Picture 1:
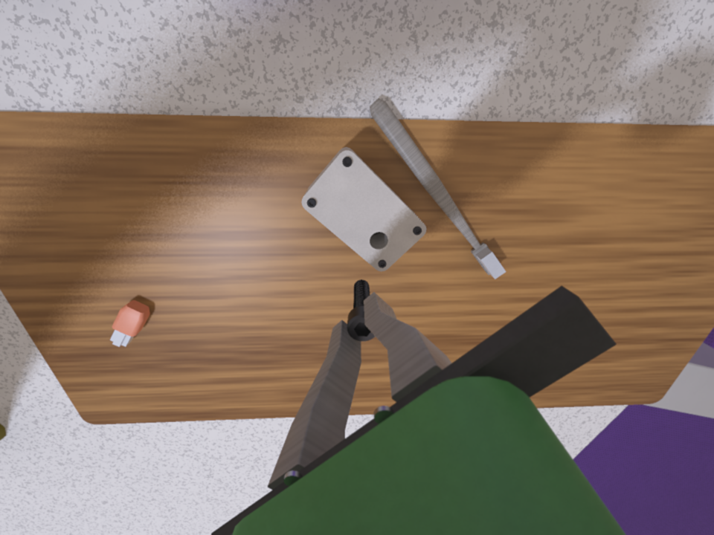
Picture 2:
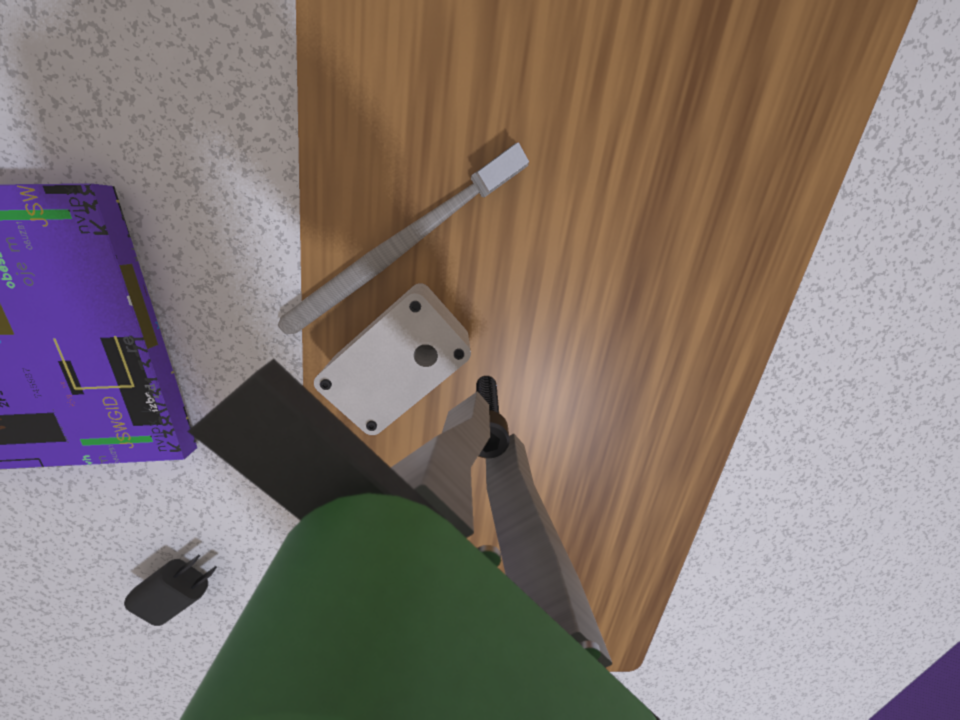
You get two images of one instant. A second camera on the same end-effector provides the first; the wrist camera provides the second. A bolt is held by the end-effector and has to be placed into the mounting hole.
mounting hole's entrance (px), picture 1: x=378, y=240
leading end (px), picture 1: x=361, y=286
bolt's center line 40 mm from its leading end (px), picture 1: x=362, y=321
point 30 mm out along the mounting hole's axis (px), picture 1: x=386, y=261
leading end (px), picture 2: x=486, y=384
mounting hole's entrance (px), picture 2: x=425, y=355
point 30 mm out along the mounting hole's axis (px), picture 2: x=420, y=381
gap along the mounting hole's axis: 0.3 cm
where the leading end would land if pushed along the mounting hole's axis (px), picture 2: x=485, y=381
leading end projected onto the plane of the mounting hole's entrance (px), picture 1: x=361, y=283
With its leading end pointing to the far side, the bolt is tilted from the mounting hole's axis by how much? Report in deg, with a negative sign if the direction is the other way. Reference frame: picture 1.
4
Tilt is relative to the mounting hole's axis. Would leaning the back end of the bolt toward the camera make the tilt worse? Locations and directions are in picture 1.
Yes
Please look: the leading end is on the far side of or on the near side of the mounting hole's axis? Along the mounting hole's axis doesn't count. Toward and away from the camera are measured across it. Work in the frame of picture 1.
far side
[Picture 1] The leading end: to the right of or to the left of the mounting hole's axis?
left
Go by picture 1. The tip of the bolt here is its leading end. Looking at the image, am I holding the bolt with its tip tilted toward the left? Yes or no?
No
